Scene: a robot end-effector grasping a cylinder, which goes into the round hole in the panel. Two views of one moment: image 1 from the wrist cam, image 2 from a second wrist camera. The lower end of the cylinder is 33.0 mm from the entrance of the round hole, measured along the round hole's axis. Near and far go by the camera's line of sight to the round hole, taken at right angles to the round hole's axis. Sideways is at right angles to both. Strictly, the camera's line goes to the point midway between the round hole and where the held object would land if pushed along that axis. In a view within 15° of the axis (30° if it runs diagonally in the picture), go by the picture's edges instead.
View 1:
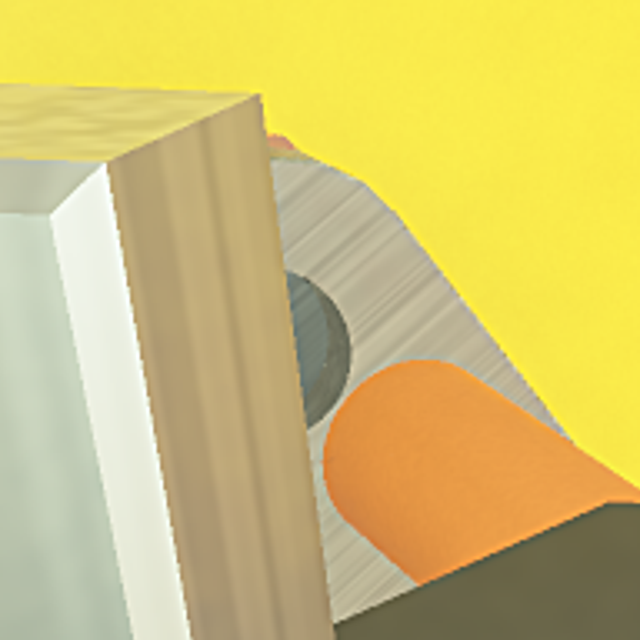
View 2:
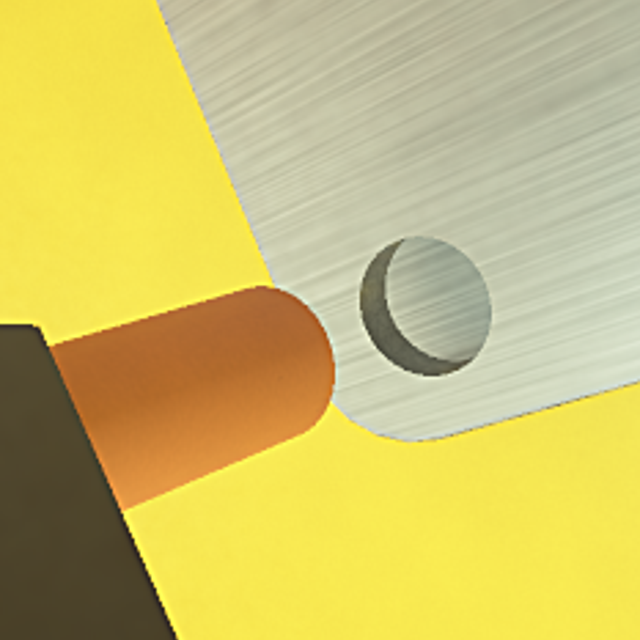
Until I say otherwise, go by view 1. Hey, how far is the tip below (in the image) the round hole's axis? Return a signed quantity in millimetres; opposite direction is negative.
1.4

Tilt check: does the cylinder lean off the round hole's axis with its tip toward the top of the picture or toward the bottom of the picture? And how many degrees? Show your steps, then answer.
Tip at (416, 453)
10 mm back along its center line: (465, 491)
If it were straight, that would be at (459, 485)
The difference has a component of 7.3 px toward the bottom of the picture
At about 10.39 px/mm, that's 7.3 / 10.39 = 0.7 mm
Its back end leans asin(0.7 / 10) = 4° that way, so its tip points toward the top of the picture
=> 4° up

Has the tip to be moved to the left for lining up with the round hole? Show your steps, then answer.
Tip at (416, 453), round hole at (264, 356)
Gap along the axis ≈ 33.0 mm
Pushed straight in, it lands at (297, 363)
Its miss has a component of 30.9 px to the right
Scale that way ≈ 9.37 px/mm
Offset = 30.9 / 9.37 = 3.3 mm
=> Yes

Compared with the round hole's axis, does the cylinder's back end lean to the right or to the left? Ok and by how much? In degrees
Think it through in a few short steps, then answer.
Tip at (416, 453)
10 mm back along its center line: (465, 491)
If it were straight, that would be at (459, 485)
The difference has a component of 5.7 px to the right
At about 10.62 px/mm, that's 5.7 / 10.62 = 0.5 mm
Its back end leans asin(0.5 / 10) = 3° that way, so its tip points to the left
=> 3° right

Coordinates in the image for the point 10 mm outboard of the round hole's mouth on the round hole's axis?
(296, 381)

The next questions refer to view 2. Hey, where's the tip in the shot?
(267, 363)

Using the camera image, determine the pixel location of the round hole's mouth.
(423, 307)

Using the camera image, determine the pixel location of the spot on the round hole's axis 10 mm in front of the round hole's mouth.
(387, 328)

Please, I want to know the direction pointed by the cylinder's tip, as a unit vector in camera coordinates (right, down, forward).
[0.67, -0.27, 0.69]

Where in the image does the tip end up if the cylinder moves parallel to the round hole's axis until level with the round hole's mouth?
(402, 292)
